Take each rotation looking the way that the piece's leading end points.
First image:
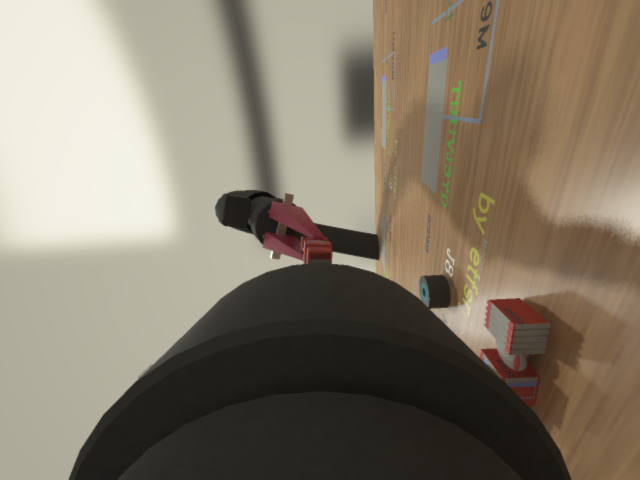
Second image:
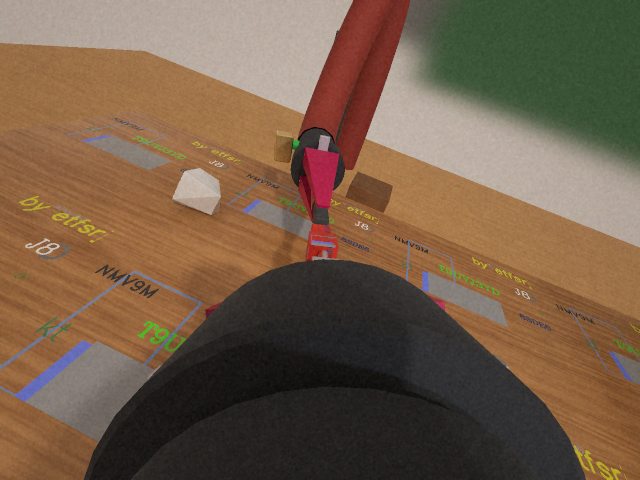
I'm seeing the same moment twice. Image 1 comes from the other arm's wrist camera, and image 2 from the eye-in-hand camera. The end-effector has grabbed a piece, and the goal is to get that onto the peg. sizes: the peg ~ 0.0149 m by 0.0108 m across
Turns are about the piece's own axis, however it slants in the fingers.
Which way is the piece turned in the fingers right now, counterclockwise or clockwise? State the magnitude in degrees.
clockwise, 11°
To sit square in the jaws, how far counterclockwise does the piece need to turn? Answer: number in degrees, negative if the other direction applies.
11
